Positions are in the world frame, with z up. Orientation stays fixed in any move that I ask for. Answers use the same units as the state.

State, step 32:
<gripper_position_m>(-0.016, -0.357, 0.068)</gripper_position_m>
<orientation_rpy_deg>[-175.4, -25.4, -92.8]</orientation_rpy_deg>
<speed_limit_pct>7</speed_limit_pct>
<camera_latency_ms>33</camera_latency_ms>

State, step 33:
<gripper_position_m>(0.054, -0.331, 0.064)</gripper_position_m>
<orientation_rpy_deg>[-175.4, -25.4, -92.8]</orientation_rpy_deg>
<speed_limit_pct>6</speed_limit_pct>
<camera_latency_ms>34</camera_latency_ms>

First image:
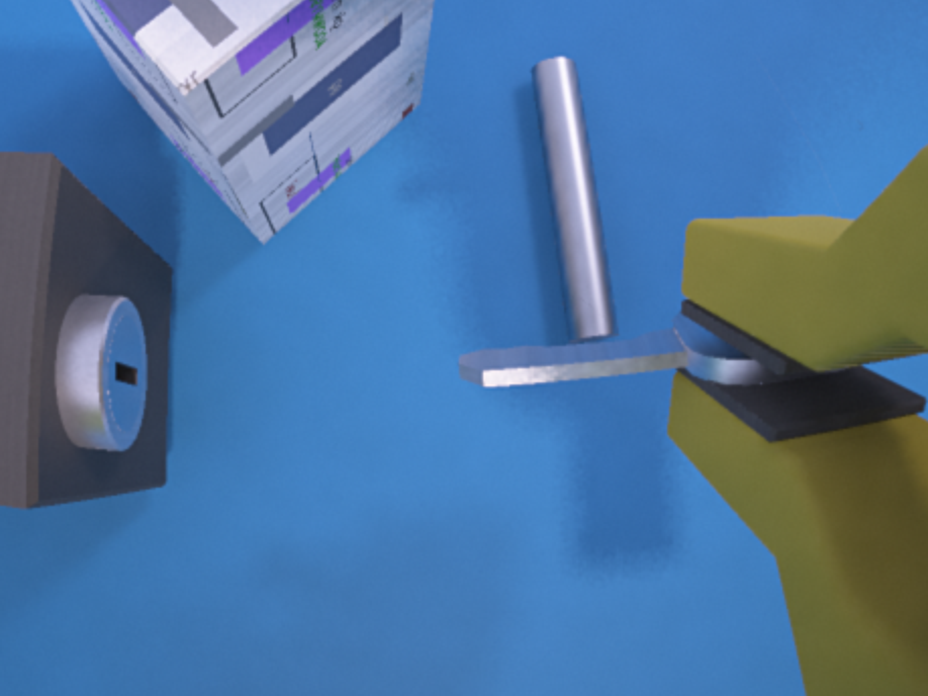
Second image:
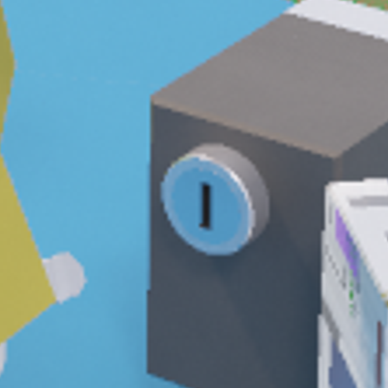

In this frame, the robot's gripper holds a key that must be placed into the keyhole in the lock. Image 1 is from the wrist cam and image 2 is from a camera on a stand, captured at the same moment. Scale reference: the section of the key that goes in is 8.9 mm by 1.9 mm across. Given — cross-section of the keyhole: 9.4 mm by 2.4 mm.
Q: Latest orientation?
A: [-175.4, -25.4, -92.8]
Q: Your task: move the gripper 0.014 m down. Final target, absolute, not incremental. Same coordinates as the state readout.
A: (0.054, -0.331, 0.050)
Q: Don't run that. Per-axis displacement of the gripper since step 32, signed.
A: (0.070, 0.026, -0.004)
